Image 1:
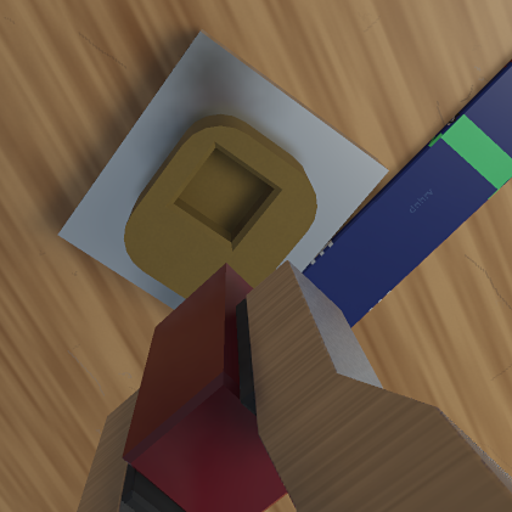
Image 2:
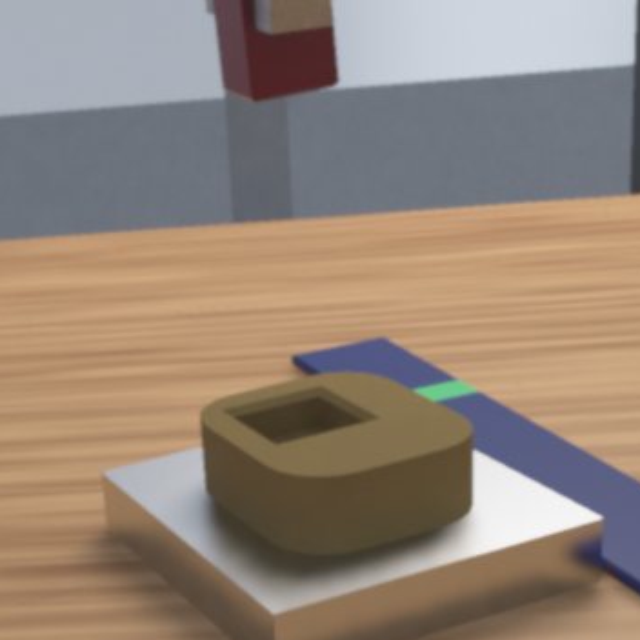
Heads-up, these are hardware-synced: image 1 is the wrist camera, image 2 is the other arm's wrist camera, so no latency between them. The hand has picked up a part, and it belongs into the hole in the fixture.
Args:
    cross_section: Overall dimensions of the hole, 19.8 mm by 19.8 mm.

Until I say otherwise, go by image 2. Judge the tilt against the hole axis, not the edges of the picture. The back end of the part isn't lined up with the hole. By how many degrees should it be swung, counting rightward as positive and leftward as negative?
+3°
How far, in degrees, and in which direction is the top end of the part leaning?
3° to the left
